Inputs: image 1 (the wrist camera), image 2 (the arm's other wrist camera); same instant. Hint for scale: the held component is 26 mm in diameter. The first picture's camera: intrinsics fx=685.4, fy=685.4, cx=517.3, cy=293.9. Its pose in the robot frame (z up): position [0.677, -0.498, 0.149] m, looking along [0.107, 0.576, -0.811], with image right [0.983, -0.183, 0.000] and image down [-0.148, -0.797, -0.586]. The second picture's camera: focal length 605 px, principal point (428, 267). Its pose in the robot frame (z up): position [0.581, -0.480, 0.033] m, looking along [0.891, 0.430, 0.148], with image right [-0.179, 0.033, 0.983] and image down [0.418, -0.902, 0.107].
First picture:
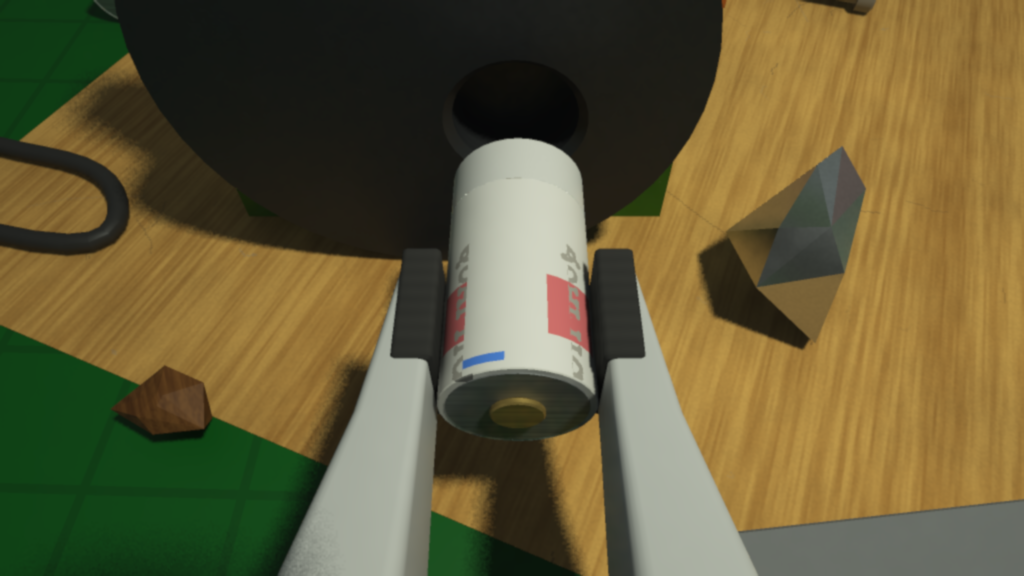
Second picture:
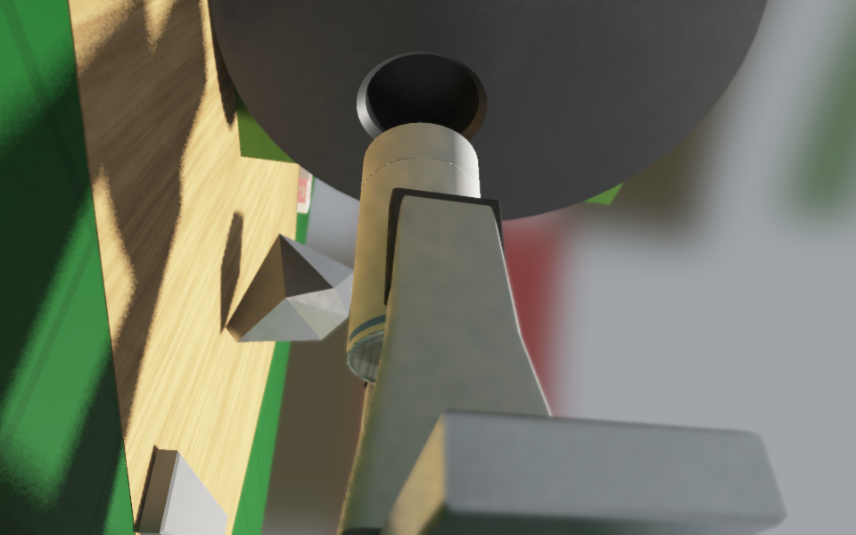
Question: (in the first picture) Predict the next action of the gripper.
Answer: It's lined up and straight, so slide it straight in.
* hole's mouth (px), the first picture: (515, 122)
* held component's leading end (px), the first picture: (518, 186)
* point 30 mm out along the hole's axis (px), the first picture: (515, 225)
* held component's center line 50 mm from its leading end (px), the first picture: (517, 409)
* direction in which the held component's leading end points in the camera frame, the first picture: [0.00, -0.81, 0.59]
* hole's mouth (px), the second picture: (422, 108)
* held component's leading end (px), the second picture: (420, 165)
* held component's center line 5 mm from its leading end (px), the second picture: (420, 181)
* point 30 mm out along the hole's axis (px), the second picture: (421, 199)
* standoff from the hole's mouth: 19.3 mm
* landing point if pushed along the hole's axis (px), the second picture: (421, 110)
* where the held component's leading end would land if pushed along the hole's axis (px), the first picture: (518, 123)
